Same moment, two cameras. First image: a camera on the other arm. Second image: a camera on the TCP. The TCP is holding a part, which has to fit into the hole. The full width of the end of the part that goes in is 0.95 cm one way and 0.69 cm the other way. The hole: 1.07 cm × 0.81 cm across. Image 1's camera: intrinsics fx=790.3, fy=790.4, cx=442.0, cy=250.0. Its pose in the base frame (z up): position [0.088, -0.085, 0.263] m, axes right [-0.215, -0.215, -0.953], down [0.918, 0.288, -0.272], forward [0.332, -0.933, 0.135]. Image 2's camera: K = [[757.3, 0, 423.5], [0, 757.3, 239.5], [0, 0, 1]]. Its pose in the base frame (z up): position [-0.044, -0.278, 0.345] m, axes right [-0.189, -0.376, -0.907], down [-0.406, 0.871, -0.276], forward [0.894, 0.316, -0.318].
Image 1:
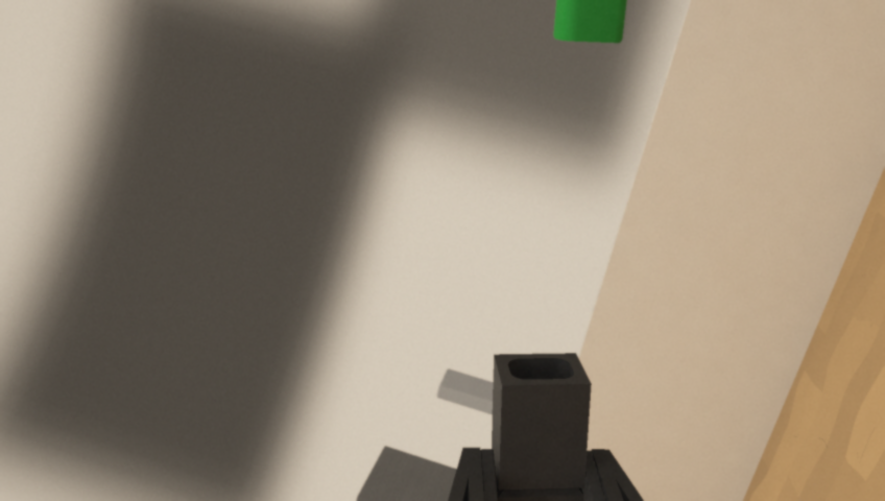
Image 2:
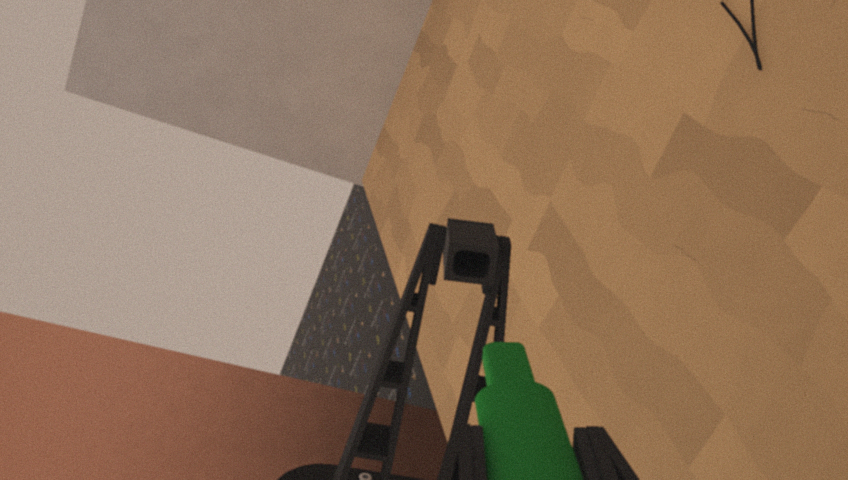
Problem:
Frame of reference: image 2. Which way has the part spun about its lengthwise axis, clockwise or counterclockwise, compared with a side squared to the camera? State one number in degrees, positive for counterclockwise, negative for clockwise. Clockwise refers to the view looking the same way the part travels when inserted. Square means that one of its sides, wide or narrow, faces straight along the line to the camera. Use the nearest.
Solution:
-14.5
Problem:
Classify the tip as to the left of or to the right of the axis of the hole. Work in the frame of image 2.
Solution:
Right
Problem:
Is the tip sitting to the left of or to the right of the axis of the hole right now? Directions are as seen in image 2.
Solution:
Right
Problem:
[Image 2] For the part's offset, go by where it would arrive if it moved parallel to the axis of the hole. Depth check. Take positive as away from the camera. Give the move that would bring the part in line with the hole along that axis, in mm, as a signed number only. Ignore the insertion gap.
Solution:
-2
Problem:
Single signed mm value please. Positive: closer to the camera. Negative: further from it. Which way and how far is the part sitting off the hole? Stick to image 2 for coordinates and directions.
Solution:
-2
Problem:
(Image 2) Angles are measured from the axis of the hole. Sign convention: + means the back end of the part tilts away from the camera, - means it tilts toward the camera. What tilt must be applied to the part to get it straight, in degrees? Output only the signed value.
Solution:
-1.7
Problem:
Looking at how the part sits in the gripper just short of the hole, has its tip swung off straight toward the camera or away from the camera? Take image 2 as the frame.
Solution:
Its tip has swung 1.7° toward the camera.
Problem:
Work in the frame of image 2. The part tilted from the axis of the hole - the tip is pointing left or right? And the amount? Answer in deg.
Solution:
2.0 degrees left
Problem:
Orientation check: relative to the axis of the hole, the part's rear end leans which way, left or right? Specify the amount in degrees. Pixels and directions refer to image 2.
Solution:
2.0 degrees right
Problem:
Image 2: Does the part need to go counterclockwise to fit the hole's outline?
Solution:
No
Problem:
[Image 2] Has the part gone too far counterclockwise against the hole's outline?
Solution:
Yes
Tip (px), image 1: (587, 40)
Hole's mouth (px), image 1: (540, 368)
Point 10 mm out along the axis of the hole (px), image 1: (543, 313)
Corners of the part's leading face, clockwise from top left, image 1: (551, 38), (608, 40), (624, 43), (565, 41)
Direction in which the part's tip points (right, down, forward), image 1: [-0.05, 0.95, 0.31]
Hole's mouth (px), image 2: (471, 264)
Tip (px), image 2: (503, 354)
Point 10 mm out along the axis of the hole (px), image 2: (473, 277)
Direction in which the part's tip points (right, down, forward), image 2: [-0.03, -0.36, 0.93]
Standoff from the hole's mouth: 53 mm
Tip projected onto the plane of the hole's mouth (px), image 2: (487, 266)
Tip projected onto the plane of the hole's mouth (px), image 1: (568, 368)
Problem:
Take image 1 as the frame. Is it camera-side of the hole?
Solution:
No.
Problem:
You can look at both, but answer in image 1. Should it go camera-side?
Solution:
Yes.
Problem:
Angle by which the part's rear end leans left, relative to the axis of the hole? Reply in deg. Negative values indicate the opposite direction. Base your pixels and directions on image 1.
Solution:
-2.6
